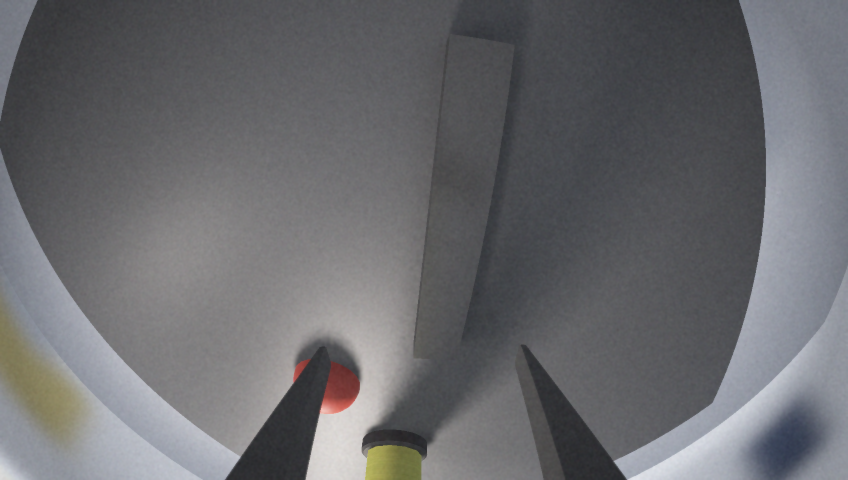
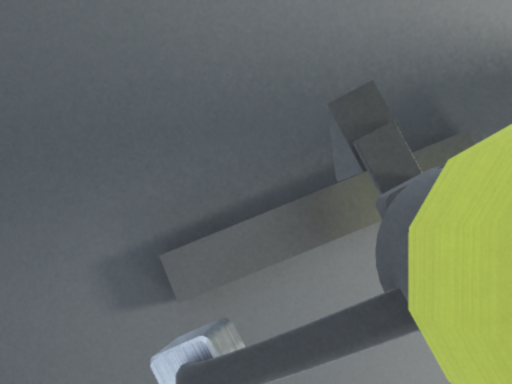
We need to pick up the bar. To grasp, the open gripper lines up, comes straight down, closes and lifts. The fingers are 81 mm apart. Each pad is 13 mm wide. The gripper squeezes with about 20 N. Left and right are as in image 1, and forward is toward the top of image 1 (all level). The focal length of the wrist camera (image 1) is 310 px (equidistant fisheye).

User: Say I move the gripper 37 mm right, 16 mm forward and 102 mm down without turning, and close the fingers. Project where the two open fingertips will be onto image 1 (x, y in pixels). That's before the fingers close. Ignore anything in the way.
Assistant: [416, 223] and [532, 223]

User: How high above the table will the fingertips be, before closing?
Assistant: 9 mm

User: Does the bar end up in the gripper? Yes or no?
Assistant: Yes
